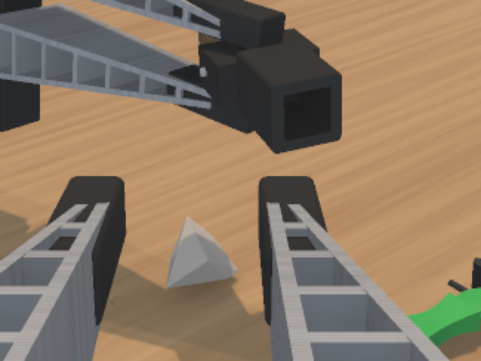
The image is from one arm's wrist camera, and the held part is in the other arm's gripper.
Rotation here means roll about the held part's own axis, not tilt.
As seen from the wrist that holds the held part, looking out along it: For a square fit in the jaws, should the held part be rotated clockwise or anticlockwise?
Anticlockwise
